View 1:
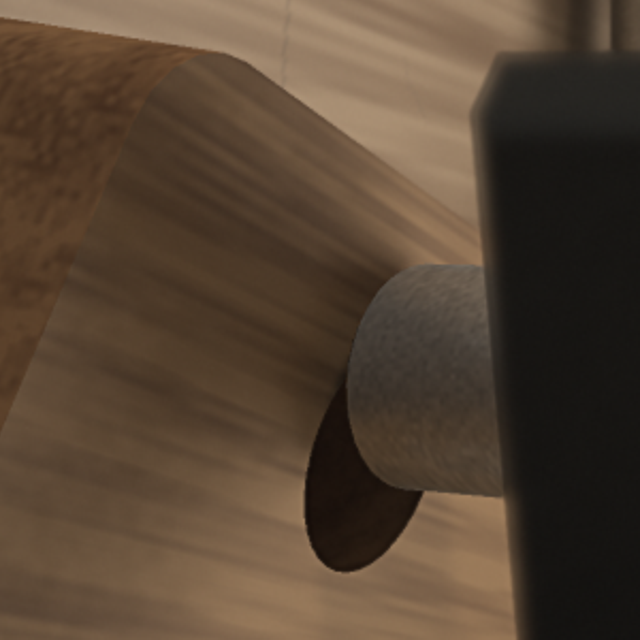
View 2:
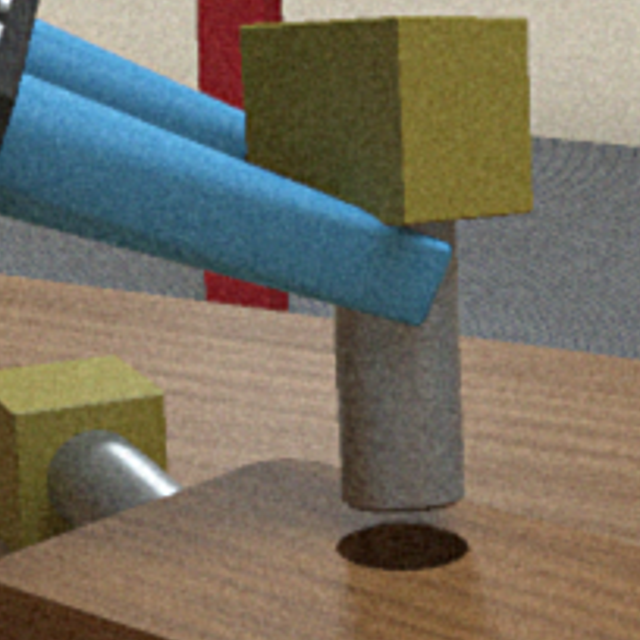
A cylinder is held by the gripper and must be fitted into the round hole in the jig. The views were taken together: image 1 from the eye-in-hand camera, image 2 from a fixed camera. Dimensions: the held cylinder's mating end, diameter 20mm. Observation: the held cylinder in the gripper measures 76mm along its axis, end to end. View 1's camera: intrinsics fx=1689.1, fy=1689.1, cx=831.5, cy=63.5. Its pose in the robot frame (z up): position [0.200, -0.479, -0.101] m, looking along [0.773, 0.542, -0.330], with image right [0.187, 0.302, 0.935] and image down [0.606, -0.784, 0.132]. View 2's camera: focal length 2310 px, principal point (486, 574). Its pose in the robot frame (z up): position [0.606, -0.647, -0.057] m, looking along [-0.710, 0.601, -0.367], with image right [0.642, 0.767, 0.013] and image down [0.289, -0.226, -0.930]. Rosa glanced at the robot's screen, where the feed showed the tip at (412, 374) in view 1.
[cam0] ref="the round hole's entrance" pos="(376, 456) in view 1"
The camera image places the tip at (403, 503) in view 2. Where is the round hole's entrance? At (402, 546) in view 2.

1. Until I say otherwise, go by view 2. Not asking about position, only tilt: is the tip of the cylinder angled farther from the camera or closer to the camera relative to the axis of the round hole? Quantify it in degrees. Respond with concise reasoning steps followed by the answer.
If it were straight, the cylinder would be seen about 70° from end-on
It's seen about 80° from end-on
Its back end leans 80 - 70 = 10° farther from the camera, so its tip points closer to the camera
Answer: closer, 10°
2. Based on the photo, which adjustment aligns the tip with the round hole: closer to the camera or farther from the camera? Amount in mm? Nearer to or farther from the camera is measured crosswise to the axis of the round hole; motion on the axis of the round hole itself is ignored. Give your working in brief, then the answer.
View 2: tip at (403, 503), round hole at (402, 546)
View 1: tip at (412, 374), round hole at (376, 456)
Let g be the gap along the axis, d the offset away from view 2's camera, and s the offset to the right in view 2
s ≈ 0.2 mm
In view 2 it looks 7.1 mm out along the axis: 0.93 g + 0.36 d = 7.1
In view 1 it looks -7.7 mm across the axis (down is positive): -0.83 d - 0.56 s = -7.7
Solving: g = 4.1 mm, d = 9.1 mm
Answer: closer, 9.1 mm
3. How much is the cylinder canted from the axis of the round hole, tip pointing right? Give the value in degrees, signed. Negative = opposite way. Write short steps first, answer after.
Tip at (403, 503)
50 mm back along its center line: (391, 190)
If it were straight, that would be at (403, 197)
The difference has a component of 12.5 px left
At about 6.42 px/mm, that's 12.5 / 6.42 = 1.9 mm
Its back end leans asin(1.9 / 50) = 2° that way, so its tip points right
Answer: 2
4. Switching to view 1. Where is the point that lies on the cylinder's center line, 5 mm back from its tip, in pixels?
(457, 377)
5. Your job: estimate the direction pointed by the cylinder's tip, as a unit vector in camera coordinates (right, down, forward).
[-0.91, 0.03, 0.41]
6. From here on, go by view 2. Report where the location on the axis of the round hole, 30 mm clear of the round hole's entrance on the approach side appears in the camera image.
(402, 364)
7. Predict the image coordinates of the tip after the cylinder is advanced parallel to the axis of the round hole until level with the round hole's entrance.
(403, 526)
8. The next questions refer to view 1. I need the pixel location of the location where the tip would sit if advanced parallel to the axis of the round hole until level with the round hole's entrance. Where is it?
(374, 366)
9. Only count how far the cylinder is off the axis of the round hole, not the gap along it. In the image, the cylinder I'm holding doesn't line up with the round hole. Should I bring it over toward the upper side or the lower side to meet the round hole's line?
lower
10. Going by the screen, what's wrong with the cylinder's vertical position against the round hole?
It's high
